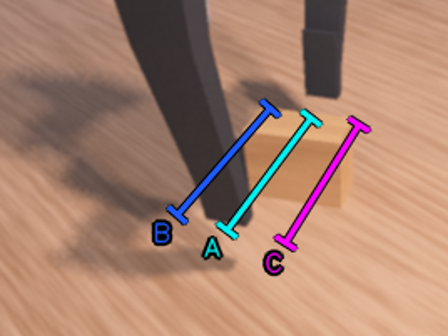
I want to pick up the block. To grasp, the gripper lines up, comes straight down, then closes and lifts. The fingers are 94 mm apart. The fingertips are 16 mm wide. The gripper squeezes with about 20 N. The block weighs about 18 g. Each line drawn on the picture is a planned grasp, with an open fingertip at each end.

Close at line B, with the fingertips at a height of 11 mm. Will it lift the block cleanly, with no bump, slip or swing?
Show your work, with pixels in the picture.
Open fingertips: (177, 214) and (270, 108)
Way in: clear.
Between the pads: nothing. They close 6 mm to the side of it.
Answer: No.
